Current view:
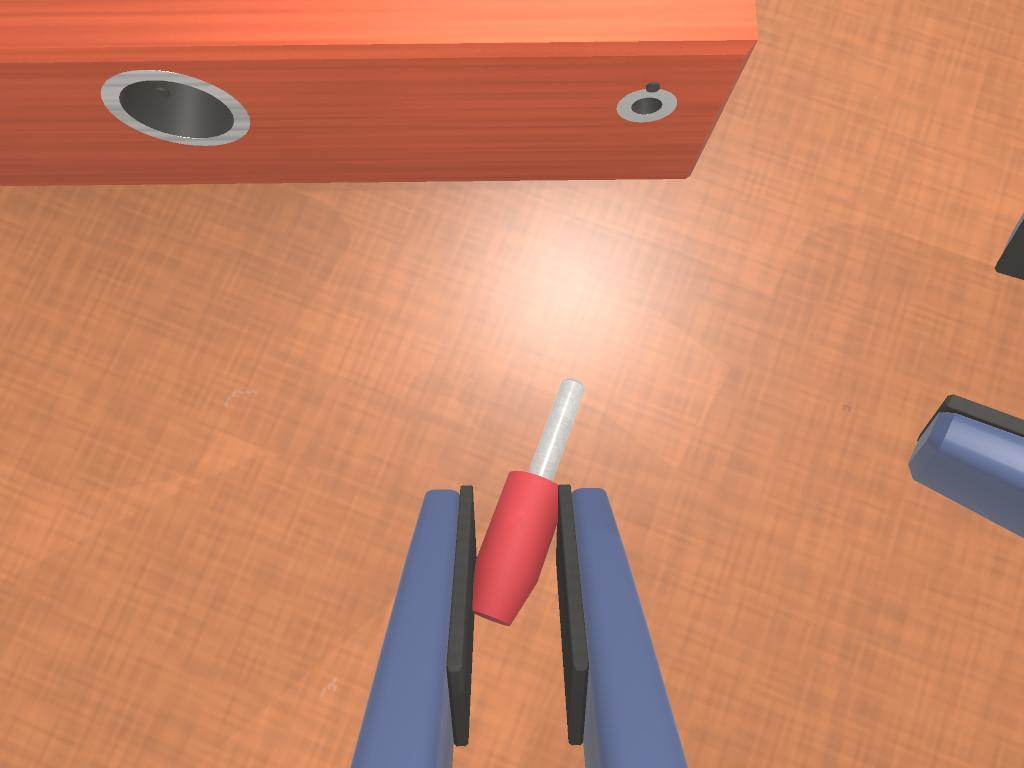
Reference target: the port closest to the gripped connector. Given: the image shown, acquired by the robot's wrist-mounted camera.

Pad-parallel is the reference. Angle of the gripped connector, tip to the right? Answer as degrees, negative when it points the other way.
20
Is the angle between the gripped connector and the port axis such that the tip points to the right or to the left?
right
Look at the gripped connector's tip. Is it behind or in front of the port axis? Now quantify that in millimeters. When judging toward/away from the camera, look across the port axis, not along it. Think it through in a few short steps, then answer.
Tip at (574, 382), port at (646, 106)
Gap along the axis ≈ 40.0 mm
Pushed straight in, it lands at (568, 154)
Its miss has a component of 42.3 px away from the viewer
Scale that way ≈ 3.2 px/mm
Offset = 42.3 / 3.2 = 13.2 mm
Answer: behind, 13.2 mm
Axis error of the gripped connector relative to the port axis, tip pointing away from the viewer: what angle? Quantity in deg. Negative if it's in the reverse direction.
16
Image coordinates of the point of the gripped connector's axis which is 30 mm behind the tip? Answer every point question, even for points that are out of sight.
(510, 559)
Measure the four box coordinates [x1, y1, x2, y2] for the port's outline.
[631, 97, 662, 114]
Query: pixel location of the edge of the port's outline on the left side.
(631, 107)
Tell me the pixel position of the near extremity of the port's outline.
(647, 97)
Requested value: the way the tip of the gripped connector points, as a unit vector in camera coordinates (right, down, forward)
[0.34, -0.86, 0.38]
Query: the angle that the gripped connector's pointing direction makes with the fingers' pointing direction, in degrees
37 degrees
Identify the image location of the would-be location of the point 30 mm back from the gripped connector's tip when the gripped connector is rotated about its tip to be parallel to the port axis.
(578, 574)
